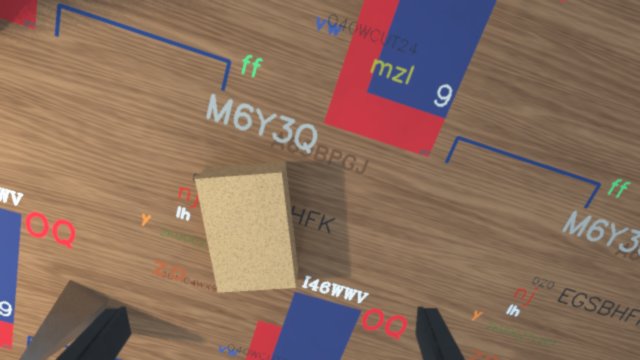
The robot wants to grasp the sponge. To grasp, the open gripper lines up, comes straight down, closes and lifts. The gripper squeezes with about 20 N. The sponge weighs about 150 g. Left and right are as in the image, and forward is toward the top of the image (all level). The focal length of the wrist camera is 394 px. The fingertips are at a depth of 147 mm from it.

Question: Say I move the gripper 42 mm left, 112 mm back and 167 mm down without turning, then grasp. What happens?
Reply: The fingers miss it, and close on air.
